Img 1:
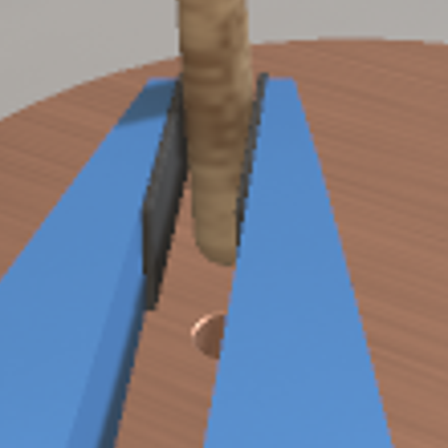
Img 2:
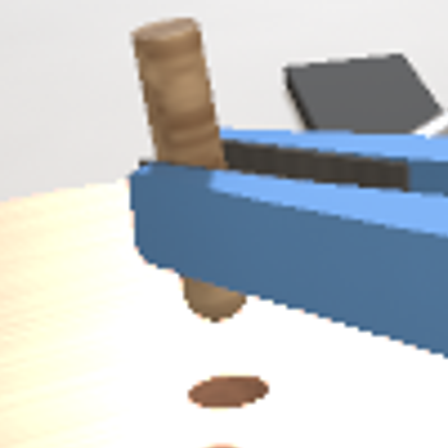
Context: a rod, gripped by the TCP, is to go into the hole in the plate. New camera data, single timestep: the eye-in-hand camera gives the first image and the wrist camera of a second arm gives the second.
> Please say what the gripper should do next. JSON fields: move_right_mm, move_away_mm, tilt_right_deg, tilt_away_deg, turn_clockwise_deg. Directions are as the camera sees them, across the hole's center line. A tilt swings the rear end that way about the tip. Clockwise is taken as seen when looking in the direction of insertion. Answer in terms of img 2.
{"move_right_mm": 0.0, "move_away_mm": 0.3, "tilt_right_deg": 5, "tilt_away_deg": 0, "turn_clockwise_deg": 0}
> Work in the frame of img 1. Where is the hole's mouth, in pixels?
(234, 334)
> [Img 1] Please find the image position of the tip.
(230, 261)
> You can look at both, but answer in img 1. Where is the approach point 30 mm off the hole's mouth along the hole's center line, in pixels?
(227, 70)
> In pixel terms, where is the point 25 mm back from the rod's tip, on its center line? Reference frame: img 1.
(213, 29)
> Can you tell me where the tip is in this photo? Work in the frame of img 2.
(221, 318)
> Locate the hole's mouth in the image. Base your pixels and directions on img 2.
(228, 391)
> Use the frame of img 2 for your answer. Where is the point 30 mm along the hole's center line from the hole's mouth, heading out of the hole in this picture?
(202, 126)
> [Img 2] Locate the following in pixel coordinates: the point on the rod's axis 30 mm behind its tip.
(168, 49)
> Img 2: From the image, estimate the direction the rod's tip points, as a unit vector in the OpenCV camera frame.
[0.16, 0.92, 0.36]
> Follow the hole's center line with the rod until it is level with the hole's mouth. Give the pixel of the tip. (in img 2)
(228, 392)
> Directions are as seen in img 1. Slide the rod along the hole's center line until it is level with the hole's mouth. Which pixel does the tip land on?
(232, 335)
